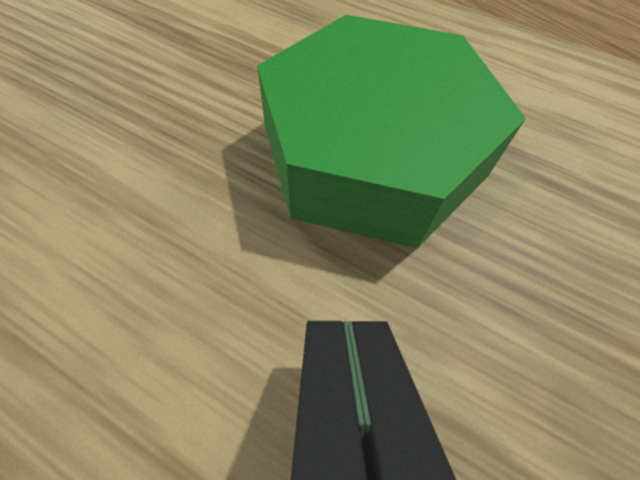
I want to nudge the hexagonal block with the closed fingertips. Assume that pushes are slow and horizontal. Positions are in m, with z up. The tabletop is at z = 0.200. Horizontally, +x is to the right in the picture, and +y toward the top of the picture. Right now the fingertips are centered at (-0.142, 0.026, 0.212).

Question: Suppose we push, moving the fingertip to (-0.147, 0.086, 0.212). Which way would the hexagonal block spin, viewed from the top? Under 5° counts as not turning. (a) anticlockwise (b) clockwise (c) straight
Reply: b

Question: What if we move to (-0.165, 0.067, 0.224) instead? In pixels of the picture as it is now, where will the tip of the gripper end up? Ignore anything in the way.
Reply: (266, 188)

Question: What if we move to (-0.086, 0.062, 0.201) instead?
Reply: (506, 248)

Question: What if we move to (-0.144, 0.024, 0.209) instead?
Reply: (336, 353)

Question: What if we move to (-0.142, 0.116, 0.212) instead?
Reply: (338, 105)

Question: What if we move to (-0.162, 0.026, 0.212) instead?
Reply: (268, 343)

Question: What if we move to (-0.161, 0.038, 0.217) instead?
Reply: (275, 291)

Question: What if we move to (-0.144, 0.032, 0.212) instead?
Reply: (336, 323)

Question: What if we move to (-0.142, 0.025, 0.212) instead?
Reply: (346, 348)
